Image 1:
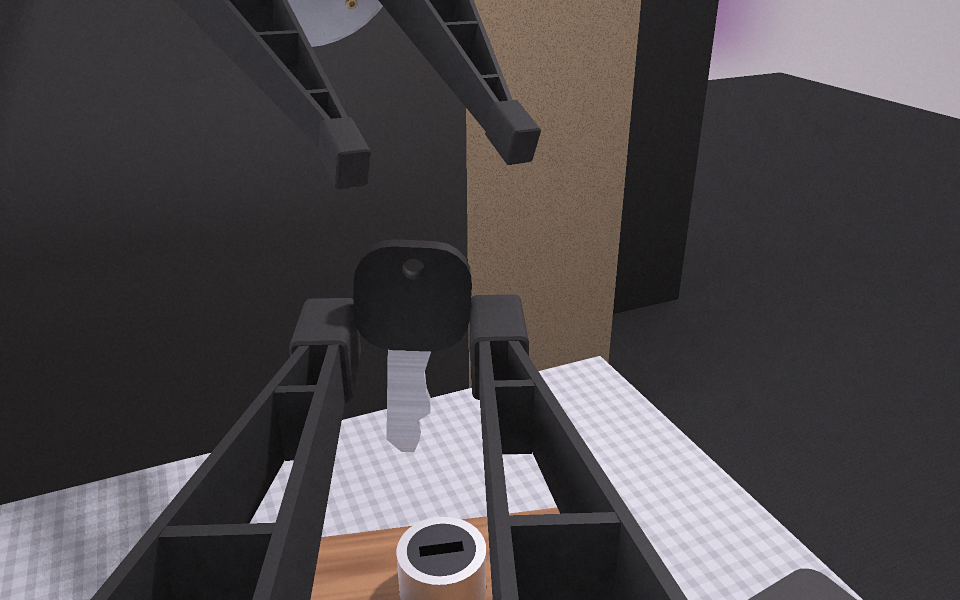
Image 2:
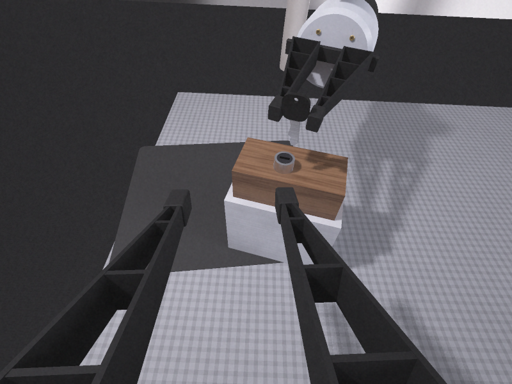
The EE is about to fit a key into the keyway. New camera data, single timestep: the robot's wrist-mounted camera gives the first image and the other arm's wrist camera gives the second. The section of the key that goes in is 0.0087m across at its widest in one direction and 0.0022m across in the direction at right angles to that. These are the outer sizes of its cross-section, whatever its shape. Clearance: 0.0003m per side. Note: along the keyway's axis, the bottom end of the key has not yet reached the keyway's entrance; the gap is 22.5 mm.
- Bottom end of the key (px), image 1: [408, 448]
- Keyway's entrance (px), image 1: [441, 548]
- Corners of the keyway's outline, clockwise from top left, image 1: [418, 546], [462, 541], [464, 551], [420, 557]
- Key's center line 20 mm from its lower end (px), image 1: [410, 365]
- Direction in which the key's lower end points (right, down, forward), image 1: [-0.07, 0.89, 0.46]
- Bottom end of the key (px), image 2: [292, 144]
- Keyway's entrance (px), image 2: [284, 158]
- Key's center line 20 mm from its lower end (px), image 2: [294, 124]
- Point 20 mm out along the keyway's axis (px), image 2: [287, 141]
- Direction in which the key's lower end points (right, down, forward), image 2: [0.04, 0.67, 0.74]
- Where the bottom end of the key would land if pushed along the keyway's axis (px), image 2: [289, 163]
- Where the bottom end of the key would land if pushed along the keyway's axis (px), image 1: [412, 530]
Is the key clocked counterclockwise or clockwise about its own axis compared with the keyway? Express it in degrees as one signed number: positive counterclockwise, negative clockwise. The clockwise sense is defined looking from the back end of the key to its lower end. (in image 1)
-7.5
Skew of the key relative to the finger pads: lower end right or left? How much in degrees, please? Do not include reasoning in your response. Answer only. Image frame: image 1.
Left, 4.1 degrees
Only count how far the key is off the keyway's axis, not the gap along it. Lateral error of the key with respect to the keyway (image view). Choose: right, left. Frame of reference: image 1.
Left
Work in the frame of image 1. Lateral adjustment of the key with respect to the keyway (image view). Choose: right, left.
Right
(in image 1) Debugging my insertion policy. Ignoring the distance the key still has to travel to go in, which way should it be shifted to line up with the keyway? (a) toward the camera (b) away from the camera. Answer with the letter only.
a
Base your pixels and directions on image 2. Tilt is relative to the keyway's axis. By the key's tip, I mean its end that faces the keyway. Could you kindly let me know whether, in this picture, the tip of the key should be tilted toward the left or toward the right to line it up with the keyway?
The tip should be tilted toward the left.
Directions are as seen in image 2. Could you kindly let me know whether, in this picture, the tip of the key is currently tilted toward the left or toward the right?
The tip is tilted toward the right.
